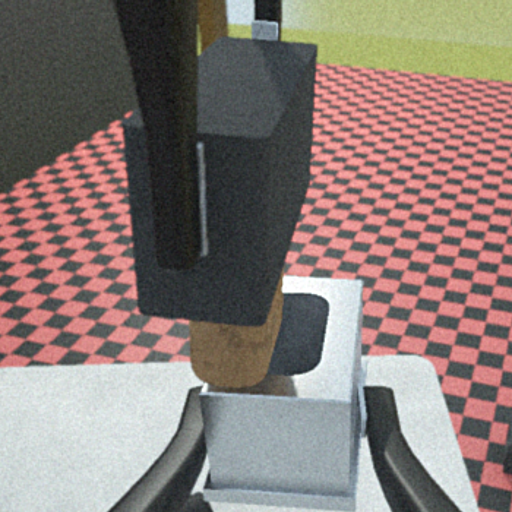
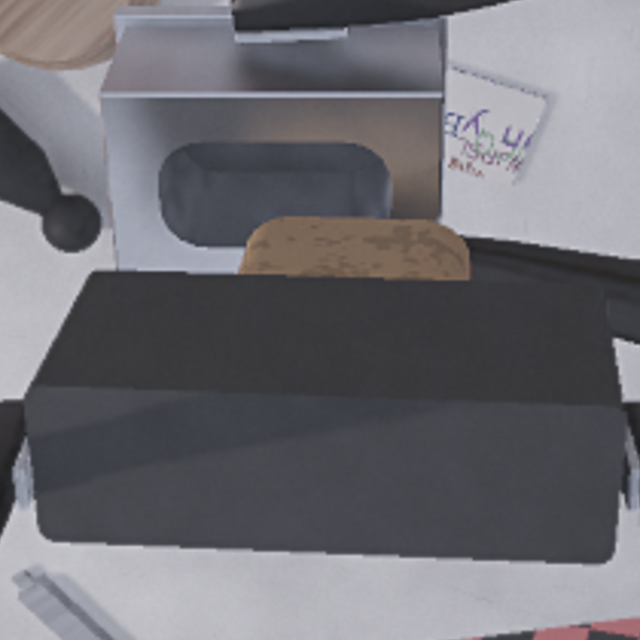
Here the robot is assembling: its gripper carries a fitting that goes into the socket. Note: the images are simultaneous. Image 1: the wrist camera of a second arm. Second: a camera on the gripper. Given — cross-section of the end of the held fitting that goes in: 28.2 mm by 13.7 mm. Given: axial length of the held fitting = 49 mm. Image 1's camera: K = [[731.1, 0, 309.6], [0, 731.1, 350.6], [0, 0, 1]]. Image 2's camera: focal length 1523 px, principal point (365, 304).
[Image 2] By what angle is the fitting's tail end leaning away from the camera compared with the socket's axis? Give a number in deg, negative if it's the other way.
-4

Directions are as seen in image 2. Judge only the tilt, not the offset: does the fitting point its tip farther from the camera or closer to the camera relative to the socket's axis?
Farther

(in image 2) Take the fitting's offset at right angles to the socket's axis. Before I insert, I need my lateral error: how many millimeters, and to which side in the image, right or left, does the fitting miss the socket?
11 mm, right

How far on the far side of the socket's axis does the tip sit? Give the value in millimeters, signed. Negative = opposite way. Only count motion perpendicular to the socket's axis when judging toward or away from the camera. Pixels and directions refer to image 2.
+7

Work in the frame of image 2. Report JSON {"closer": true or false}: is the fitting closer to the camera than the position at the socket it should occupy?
{"closer": false}

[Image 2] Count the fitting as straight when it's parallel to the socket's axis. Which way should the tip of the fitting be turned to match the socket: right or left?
Left
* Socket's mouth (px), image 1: (289, 330)
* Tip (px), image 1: (239, 345)
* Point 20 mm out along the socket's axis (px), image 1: (285, 242)
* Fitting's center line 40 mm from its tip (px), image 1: (239, 133)
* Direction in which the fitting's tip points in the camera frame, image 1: [-0.05, 0.83, 0.55]
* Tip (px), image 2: (358, 265)
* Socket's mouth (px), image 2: (274, 196)
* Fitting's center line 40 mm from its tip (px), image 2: (330, 430)
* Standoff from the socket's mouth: 3 mm
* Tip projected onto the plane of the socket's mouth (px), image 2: (358, 252)
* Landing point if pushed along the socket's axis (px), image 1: (240, 359)
